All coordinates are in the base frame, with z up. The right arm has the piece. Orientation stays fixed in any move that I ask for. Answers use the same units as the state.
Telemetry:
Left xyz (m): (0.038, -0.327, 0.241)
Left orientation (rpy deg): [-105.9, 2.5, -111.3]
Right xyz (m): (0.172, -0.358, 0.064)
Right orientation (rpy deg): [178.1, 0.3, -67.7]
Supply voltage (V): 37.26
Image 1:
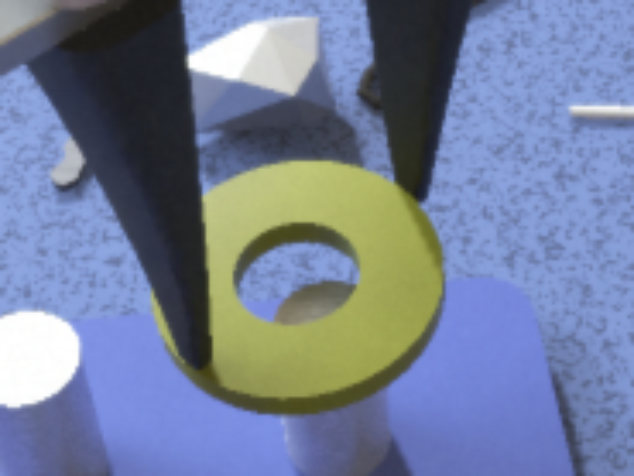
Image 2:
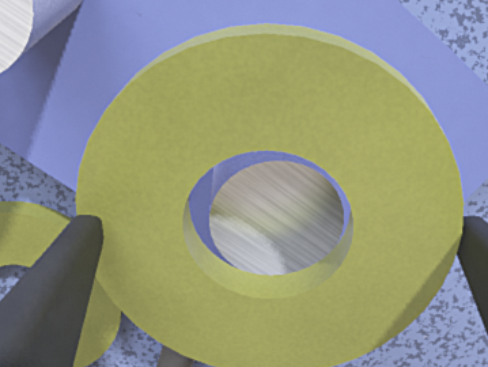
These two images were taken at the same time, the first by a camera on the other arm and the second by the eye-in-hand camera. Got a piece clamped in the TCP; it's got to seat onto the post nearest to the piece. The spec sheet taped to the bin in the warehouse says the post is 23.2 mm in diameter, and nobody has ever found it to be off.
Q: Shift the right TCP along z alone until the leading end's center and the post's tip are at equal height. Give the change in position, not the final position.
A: (0.000, 0.000, -0.006)
